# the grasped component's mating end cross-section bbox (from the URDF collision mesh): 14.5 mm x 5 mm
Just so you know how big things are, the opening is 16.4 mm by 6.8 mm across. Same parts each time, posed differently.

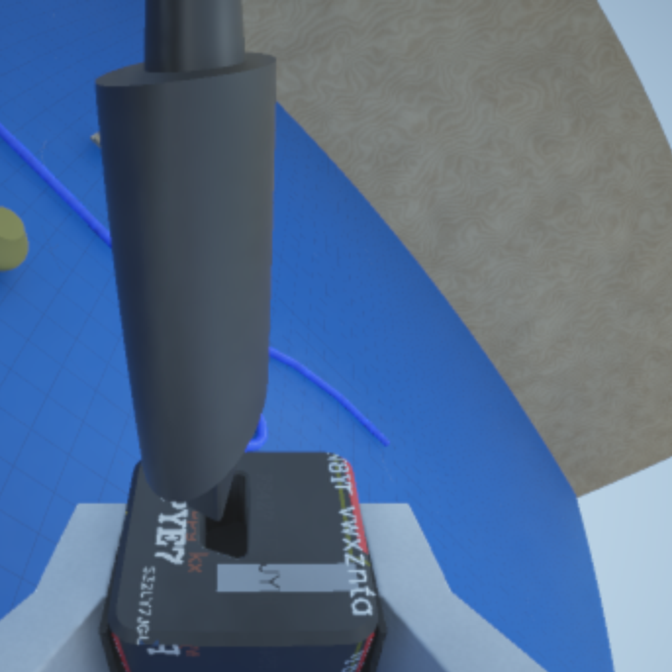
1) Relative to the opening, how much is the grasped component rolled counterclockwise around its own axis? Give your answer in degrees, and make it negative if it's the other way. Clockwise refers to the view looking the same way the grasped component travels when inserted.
-10

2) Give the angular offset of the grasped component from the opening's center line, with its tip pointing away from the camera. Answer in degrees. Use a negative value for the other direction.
0

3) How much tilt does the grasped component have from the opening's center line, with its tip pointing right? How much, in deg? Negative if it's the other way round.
0
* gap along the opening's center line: 13.7 mm

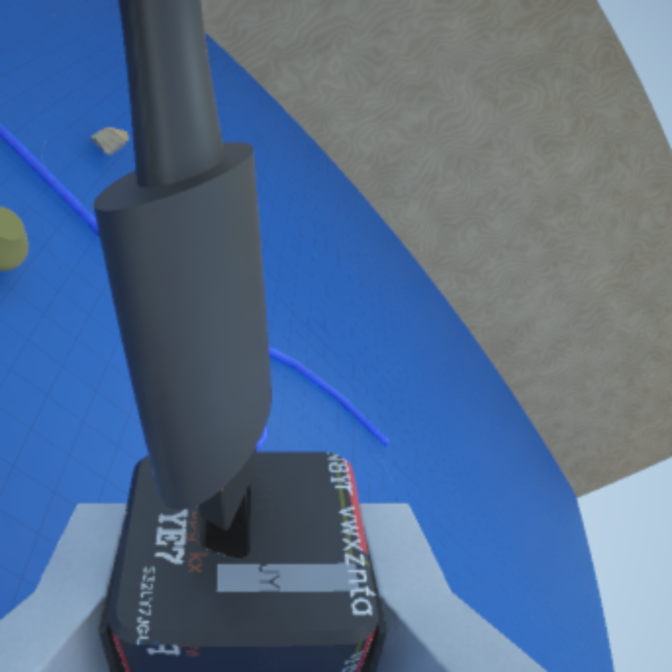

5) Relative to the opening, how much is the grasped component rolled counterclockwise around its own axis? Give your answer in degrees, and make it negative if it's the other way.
-18

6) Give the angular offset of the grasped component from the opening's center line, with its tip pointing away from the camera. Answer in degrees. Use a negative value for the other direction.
-3

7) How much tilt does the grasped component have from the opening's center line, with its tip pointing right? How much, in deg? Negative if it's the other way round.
5
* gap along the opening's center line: 1.9 mm

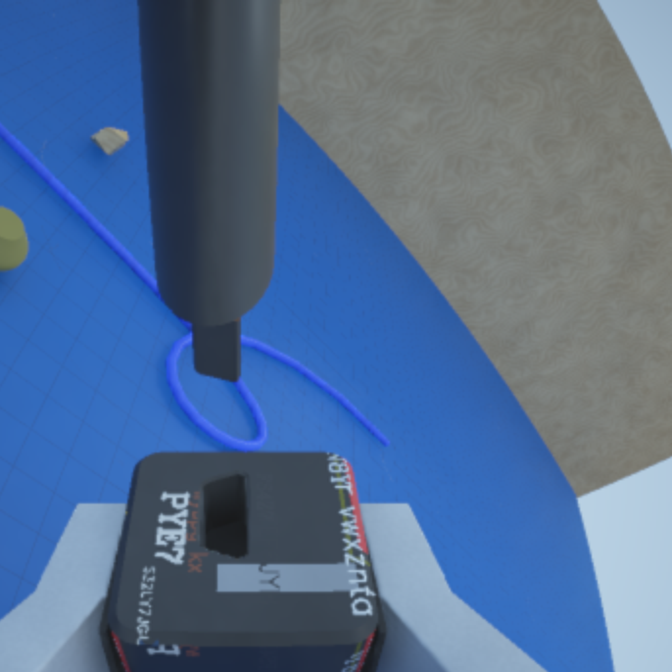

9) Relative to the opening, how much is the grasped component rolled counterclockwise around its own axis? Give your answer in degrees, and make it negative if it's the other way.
0

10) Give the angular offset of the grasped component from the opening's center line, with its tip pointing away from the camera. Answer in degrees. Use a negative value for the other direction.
0

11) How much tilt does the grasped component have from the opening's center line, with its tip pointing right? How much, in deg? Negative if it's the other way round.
0
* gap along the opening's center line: 28.0 mm
